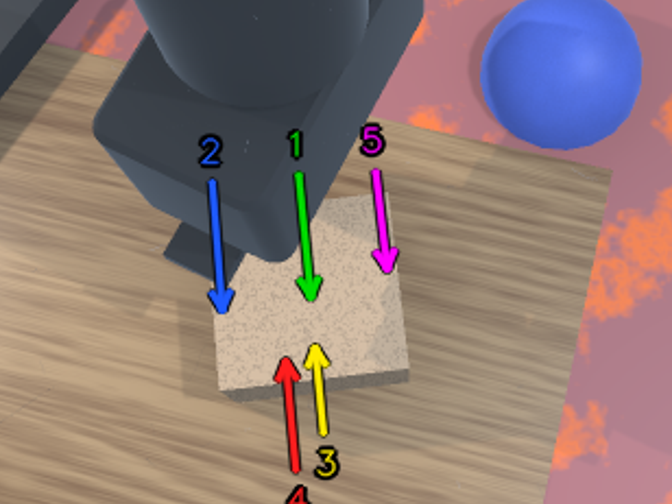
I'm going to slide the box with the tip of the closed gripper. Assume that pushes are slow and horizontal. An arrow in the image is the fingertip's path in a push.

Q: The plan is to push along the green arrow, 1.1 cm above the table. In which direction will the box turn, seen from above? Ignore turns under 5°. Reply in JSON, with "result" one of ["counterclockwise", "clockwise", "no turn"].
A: {"result": "no turn"}
